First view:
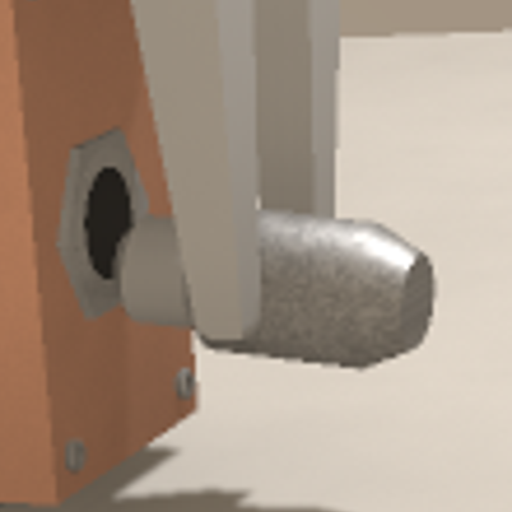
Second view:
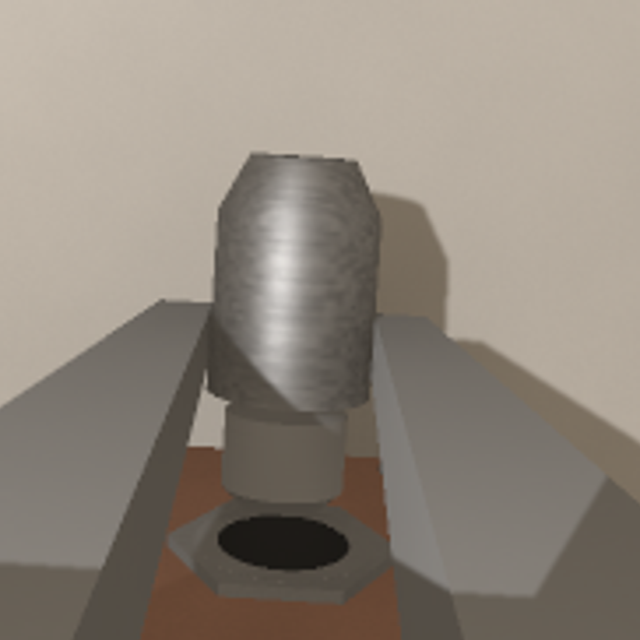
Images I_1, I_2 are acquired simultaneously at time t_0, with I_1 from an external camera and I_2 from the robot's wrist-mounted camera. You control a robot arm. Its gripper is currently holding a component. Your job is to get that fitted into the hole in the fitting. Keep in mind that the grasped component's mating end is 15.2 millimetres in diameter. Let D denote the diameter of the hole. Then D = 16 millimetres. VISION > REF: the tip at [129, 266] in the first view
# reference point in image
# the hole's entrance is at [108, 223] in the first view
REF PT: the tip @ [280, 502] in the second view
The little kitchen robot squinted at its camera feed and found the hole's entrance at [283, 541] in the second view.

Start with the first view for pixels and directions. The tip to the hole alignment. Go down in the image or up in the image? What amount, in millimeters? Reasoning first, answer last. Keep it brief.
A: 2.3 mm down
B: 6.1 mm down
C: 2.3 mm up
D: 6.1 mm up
Tip at [129, 266], hole at [108, 223]
Gap along the axis ≈ 2.3 mm
Pushed straight in, it lands at [114, 266]
Its miss has a component of 43.2 px down in the image
Scale that way ≈ 7.1 px/mm
Offset = 43.2 / 7.1 = 6.1 mm
Answer: D

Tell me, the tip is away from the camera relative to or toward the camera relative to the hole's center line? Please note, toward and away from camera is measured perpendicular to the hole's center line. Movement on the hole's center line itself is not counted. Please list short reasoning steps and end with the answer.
The first view: tip at [129, 266], hole at [108, 223]
The second view: tip at [280, 502], hole at [283, 541]
Let g be the gap along the axis, d the offset away from the first view's camera, and s the offset downward in the first view
s ≈ 6.1 mm
In the first view it looks 3.0 mm out along the axis: 0.91 g + 0.42 d = 3.0
In the second view it looks -0.7 mm across the axis (right is positive): -0.97 d + 0.23 s = -0.7
Solving: g = 2.3 mm, d = 2.2 mm
Answer: away

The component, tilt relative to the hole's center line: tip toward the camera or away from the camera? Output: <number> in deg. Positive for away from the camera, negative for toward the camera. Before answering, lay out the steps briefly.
If it were straight, the component would be seen about 65° from end-on
It's seen about 66° from end-on
Its tail end leans 66 - 65 = 1° away from the camera, so its tip points toward the camera
Answer: -1

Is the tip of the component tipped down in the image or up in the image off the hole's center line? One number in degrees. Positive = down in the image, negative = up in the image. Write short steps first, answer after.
Tip at [129, 266]
30 mm back along its center line: [327, 290]
If it were straight, that would be at [326, 270]
The difference has a component of 20.3 px down in the image
At about 7.26 px/mm, that's 20.3 / 7.26 = 2.8 mm
Its tail end leans asin(2.8 / 30) = 5° that way, so its tip points up in the image
Answer: -5
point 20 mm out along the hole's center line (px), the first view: [239, 225]
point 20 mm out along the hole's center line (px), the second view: [293, 381]
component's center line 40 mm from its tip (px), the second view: [302, 184]
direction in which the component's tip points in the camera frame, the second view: [-0.07, 1.00, 0.06]
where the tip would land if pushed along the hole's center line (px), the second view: [279, 519]
